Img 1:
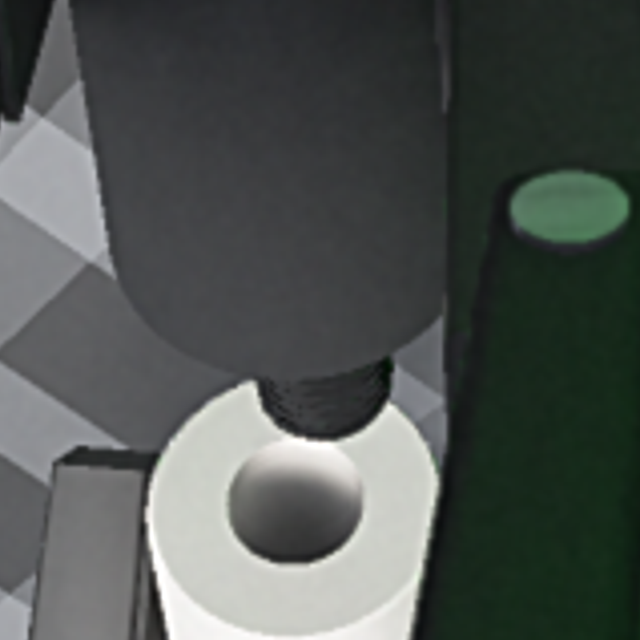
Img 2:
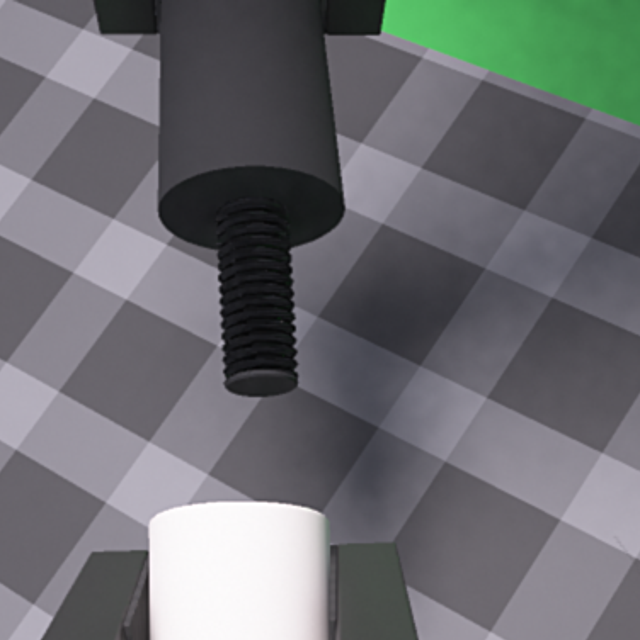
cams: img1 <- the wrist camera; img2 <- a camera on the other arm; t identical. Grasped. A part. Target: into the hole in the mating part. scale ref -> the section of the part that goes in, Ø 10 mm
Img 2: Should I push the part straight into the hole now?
Not yet. Move the part 3.1 mm to the left. Then guide it straight in.

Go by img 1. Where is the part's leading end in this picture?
(326, 382)

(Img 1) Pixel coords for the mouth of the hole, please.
(295, 501)

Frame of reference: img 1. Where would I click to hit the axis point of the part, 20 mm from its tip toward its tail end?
(302, 236)

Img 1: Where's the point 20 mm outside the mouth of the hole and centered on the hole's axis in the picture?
(281, 367)

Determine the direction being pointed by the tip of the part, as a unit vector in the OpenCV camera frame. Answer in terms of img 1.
[0.02, 0.63, 0.78]

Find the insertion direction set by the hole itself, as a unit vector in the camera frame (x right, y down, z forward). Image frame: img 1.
[-0.01, 0.65, 0.76]

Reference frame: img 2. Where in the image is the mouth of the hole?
(240, 521)

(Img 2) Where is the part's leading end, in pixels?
(261, 386)

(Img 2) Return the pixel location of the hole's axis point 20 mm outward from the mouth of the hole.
(237, 371)

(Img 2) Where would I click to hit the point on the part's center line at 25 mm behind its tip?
(251, 203)

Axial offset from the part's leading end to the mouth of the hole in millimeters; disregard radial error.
17.9 mm

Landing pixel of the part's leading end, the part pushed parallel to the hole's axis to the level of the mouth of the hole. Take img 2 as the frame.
(264, 521)

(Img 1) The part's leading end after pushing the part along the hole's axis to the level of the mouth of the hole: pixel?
(335, 500)

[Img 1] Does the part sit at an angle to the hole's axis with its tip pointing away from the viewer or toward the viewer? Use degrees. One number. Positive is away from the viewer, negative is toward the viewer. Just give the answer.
2

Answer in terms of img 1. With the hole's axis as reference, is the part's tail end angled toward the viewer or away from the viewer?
toward
